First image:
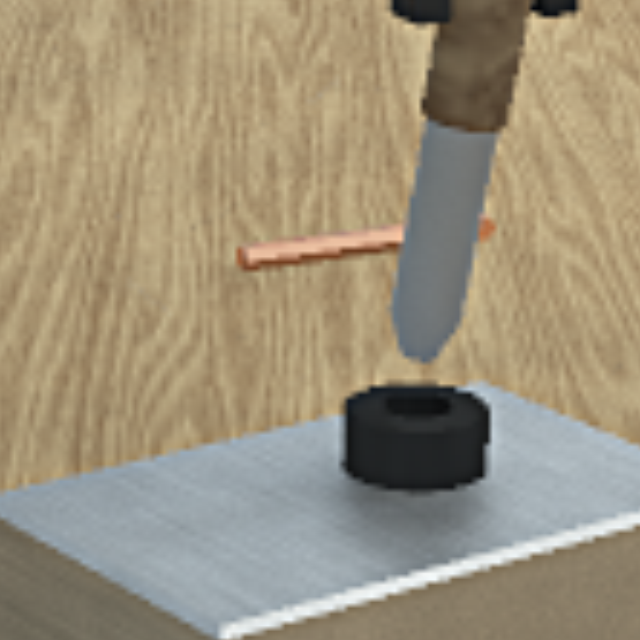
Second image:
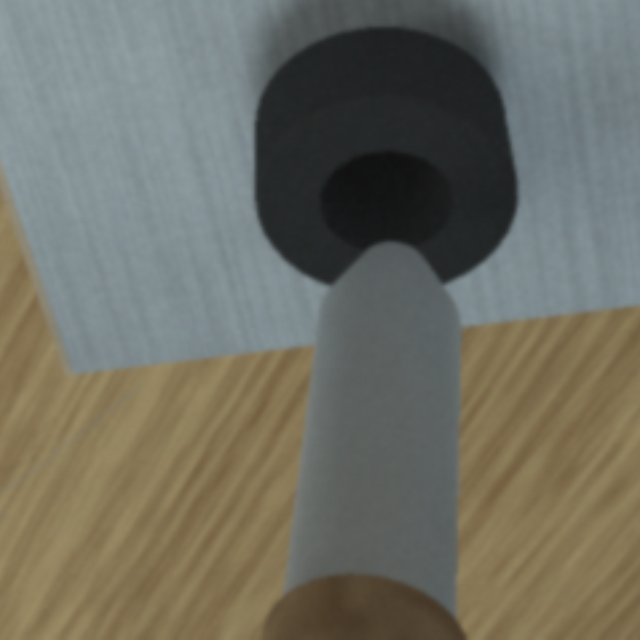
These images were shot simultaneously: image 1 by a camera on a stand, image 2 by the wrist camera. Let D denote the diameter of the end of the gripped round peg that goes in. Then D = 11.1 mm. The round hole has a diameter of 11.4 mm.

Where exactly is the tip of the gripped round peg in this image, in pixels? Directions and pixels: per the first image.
x=417, y=354

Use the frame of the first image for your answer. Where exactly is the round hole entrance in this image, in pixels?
x=416, y=405

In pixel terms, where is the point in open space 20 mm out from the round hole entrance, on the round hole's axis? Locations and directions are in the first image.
x=420, y=280

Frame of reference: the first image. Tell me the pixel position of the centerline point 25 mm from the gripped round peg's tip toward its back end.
x=447, y=201

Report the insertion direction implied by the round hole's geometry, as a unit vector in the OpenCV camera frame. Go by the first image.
[-0.04, 0.95, 0.30]

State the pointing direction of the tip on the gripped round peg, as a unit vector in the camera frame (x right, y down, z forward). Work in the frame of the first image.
[-0.19, 0.93, 0.33]

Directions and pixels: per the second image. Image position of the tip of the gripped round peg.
x=393, y=270

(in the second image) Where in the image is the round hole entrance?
x=386, y=202

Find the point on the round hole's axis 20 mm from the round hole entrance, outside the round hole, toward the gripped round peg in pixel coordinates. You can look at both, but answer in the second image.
x=402, y=381

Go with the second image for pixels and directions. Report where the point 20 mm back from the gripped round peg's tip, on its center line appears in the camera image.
x=380, y=443

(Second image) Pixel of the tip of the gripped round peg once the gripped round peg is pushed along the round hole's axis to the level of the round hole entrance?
x=387, y=202

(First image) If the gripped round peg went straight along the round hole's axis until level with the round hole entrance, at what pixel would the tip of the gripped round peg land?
x=416, y=405

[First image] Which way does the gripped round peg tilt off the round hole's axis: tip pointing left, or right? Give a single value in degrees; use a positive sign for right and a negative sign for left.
-9

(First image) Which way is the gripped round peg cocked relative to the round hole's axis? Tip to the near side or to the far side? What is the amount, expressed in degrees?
far side, 2 degrees

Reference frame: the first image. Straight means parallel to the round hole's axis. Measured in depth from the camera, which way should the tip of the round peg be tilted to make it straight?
Toward the camera
